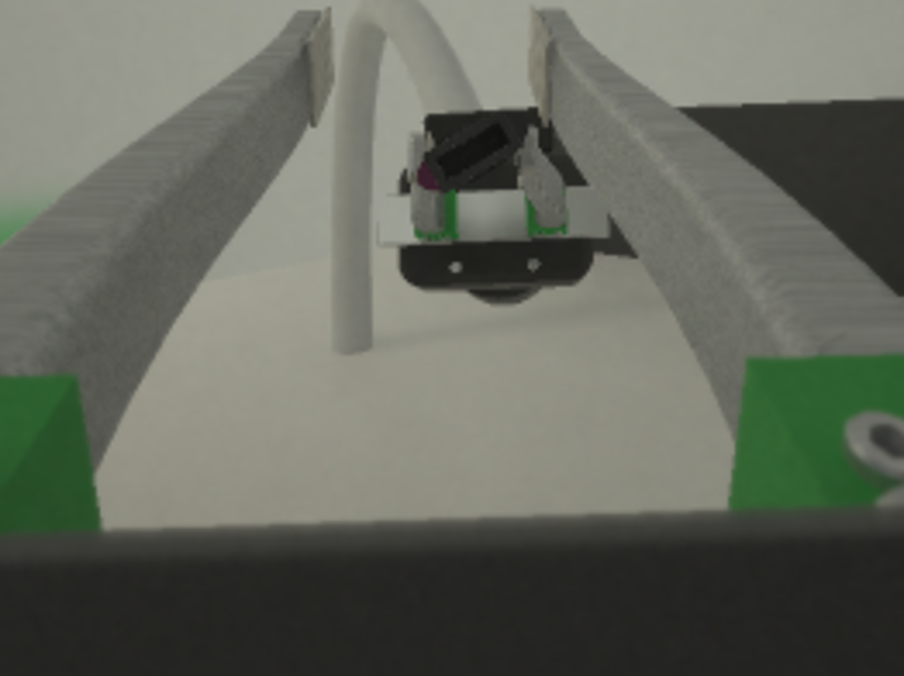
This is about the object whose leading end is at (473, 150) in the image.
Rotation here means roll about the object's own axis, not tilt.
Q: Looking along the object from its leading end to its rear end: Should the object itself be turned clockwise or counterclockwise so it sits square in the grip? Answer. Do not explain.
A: Clockwise
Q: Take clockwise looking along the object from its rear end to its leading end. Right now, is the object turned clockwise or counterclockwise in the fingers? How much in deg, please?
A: Clockwise, 27°
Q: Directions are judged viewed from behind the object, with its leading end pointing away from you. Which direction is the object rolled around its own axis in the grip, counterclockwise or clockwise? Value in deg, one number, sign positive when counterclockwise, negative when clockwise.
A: -27
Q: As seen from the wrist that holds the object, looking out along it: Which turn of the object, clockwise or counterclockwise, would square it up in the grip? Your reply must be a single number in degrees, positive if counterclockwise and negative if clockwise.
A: 27
